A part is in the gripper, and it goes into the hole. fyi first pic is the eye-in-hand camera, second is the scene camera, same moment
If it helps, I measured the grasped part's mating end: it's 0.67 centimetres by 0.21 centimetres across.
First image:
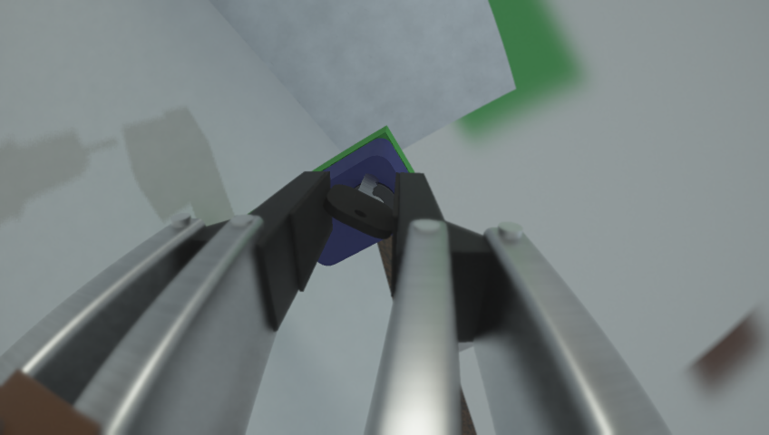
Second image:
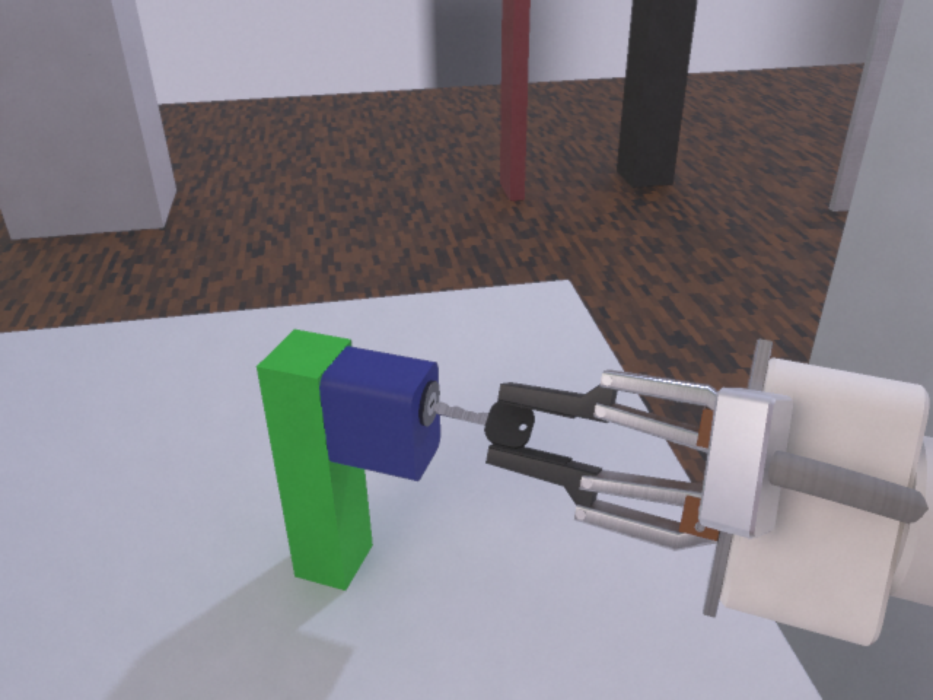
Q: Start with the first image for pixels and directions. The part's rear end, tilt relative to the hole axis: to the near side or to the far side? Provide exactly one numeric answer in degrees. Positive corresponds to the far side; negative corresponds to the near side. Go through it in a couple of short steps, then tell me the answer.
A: If it were straight, the part would be seen about 16° from end-on
It's seen about 16° from end-on
Its rear end leans 16 - 16 = 0°
Answer: 0
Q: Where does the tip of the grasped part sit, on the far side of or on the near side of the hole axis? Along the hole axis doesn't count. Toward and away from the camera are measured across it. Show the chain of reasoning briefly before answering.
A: The first image: leading end at [372, 177], hole at [371, 208]
The second image: leading end at [434, 406], hole at [432, 403]
Let g be the gap along the axis, d the offset away from the first image's camera, and s the offset to the right in the first image
s ≈ -2.5 mm
In the first image it looks -13.3 mm out along the axis: 0.37 g + 0.93 d + 0.02 s = -13.3
In the second image it looks 1.4 mm out along the axis: 0.95 g + 0.31 d + 0.02 s = 1.4
Solving: g = 7.1 mm, d = -17.1 mm
Answer: Near side
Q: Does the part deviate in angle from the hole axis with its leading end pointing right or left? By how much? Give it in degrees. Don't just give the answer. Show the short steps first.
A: Leading end at [372, 177]
50 mm back along its center line: [357, 221]
If it were straight, that would be at [361, 224]
The difference has a component of 4.5 px left
At about 3.45 px/mm, that's 4.5 / 3.45 = 1.3 mm
Its rear end leans asin(1.3 / 50) = 1° that way, so its leading end points right
Answer: Right, 1°
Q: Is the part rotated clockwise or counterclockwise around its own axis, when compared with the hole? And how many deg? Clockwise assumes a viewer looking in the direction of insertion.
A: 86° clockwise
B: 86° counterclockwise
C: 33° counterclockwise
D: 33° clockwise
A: C
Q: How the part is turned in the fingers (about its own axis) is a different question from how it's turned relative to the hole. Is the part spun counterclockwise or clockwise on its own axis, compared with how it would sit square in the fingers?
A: Clockwise
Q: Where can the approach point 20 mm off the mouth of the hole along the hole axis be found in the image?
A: [368, 225]
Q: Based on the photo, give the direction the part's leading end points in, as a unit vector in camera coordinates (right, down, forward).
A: [0.05, -0.37, 0.93]
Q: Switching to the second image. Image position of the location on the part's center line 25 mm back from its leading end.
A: [480, 417]
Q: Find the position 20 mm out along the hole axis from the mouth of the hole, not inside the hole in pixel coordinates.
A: [467, 410]
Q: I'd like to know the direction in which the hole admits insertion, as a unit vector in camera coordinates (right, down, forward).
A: [-0.95, -0.17, 0.28]
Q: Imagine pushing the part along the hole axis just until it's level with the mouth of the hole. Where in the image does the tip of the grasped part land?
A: [421, 404]
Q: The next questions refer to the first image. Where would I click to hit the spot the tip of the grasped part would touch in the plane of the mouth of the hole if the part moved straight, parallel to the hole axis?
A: [373, 172]
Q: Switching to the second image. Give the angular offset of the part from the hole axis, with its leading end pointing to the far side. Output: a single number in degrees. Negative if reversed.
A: +1
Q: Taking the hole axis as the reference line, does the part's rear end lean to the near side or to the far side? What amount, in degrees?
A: Near side, 1°
